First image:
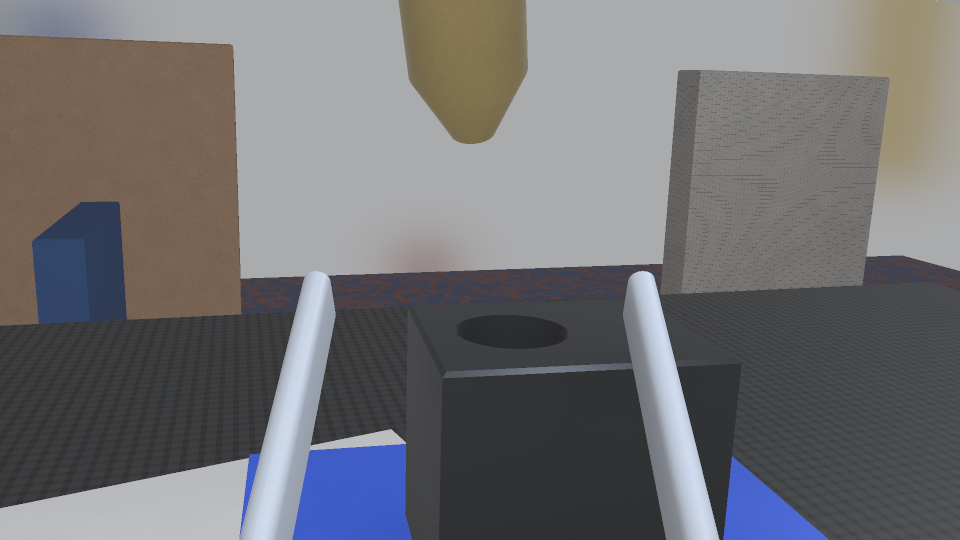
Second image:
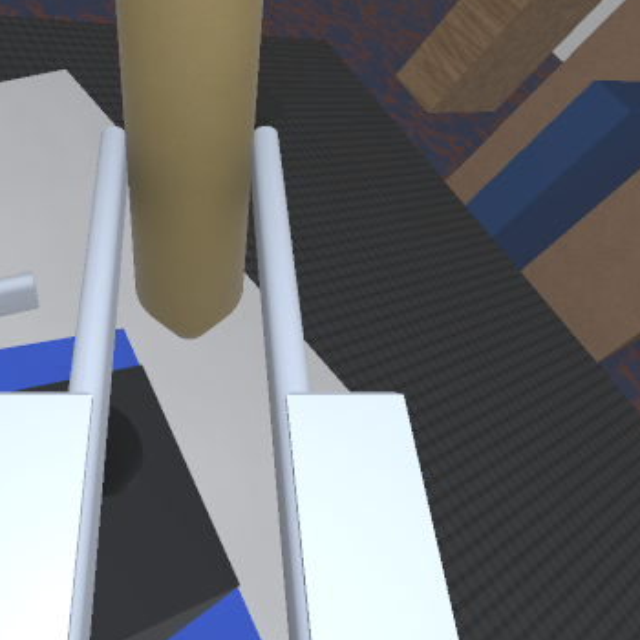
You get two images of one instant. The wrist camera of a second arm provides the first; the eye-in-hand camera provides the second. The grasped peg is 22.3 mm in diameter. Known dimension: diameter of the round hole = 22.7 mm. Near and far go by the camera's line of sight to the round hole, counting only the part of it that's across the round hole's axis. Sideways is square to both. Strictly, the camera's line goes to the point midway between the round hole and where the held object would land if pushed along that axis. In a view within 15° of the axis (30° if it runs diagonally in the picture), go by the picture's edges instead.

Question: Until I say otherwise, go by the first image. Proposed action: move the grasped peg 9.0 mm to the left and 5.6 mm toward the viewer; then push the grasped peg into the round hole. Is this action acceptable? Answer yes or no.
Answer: No. That move goes the wrong way. Swing the grasped peg's rear end 4.6 degrees to the right and 28.0 degrees away from the viewer, pivoting on its tip. Move the grasped peg 9.0 mm to the right and 5.6 mm toward the viewer. Then guide it straight in.
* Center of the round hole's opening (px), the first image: [511, 330]
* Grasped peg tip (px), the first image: [472, 132]
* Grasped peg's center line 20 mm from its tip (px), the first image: [465, 35]
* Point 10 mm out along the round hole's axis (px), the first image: [513, 281]
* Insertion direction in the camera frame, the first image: [-0.03, 0.98, 0.21]
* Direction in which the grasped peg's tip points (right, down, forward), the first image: [0.06, 0.77, 0.64]
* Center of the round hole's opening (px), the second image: [99, 446]
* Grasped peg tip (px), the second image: [189, 321]
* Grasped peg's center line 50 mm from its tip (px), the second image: [189, 153]
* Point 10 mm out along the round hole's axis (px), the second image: [117, 425]
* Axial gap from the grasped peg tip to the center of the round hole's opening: 38.5 mm
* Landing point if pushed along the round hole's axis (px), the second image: [114, 410]
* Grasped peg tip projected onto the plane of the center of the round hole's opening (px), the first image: [467, 321]
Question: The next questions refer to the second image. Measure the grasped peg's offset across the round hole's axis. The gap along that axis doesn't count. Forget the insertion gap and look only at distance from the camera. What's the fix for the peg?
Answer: Move it toward the camera.
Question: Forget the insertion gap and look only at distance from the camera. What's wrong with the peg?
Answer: Too far from the camera.
